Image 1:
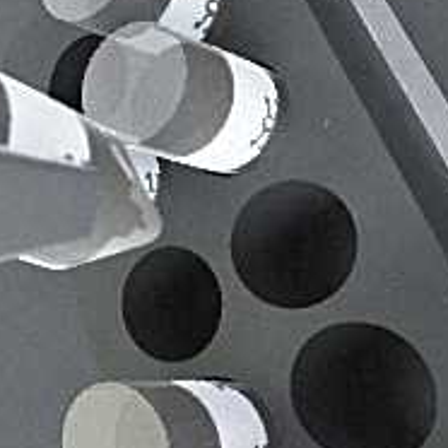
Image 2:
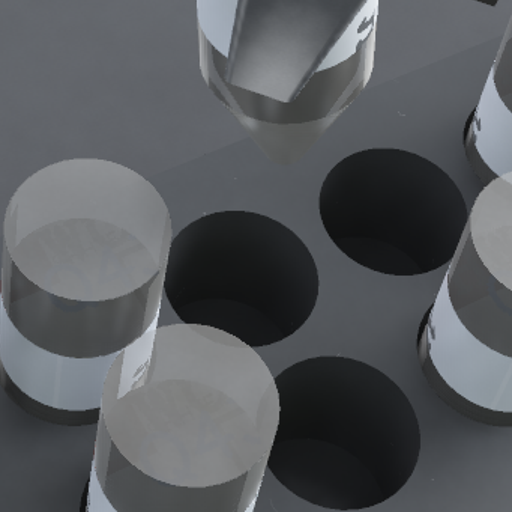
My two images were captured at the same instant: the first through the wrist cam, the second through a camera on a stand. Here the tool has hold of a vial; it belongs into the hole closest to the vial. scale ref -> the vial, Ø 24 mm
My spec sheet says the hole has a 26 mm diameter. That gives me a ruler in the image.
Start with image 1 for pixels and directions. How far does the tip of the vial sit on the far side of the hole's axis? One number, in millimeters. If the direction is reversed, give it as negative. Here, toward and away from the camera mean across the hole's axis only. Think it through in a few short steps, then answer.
Image 1: tip at (146, 226), hole at (290, 243)
Image 2: tip at (284, 148), hole at (240, 277)
Let g be the gap along the axis, d the offset away from image 1's camera, and s the offset downward in image 1
s ≈ 1.5 mm
In image 1 it looks 22.6 mm out along the axis: 0.47 g + 0.88 d - 0.01 s = 22.6
In image 2 it looks 19.5 mm out along the axis: 0.53 g - 0.84 d + 0.08 s = 19.5
Solving: g = 41.9 mm, d = 3.3 mm
So: 3.3
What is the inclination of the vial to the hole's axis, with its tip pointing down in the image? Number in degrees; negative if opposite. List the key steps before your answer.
Tip at (146, 226)
10 mm back along its center line: (111, 212)
If it were straight, that would be at (110, 220)
The difference has a component of 8.0 px up in the image
At about 6.03 px/mm, that's 8.0 / 6.03 = 1.3 mm
Its tail end leans asin(1.3 / 10) = 7° that way, so its tip points down in the image
So: 7
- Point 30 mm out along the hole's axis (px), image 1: (205, 228)
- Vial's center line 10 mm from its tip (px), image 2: (285, 105)
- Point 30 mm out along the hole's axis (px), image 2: (265, 173)
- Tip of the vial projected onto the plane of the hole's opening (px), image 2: (248, 296)
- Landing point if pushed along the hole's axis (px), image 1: (272, 248)
